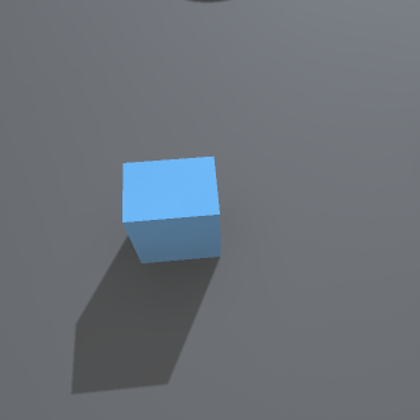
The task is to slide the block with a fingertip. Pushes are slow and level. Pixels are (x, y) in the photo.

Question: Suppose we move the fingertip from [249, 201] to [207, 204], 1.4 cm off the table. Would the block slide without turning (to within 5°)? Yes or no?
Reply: No
